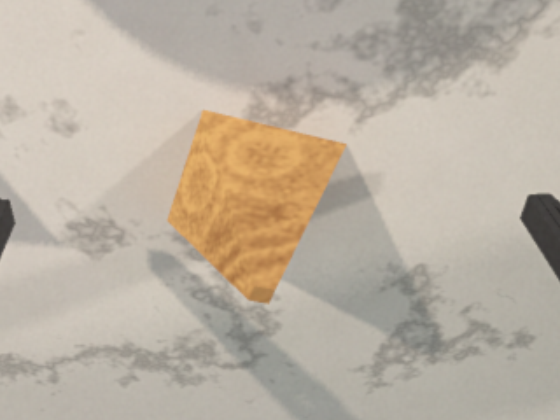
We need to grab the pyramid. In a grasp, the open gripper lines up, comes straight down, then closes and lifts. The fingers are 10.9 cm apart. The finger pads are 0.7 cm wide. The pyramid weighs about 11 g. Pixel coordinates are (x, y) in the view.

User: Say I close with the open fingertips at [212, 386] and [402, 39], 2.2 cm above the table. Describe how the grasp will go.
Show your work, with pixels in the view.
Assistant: Way in: clear.
The fingers overlap it by 1.1 cm from their tips.
Width at the pads: 1.5 cm
Once gripped, the pads press on it about 25° from head-on.
Weight: about 11 g
Center of mass: [255, 210], 0.6 cm horizontally from the middle of where it's gripped
The pads can hold that.
Answer: It's held firmly, and lifts cleanly.
